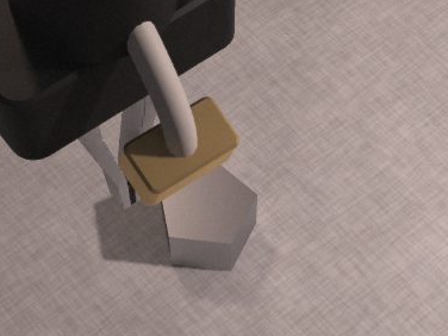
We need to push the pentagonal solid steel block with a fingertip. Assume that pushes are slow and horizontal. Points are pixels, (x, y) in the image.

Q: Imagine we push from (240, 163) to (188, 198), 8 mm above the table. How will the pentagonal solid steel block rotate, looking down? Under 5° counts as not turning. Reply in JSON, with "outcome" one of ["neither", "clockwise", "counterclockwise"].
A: {"outcome": "counterclockwise"}
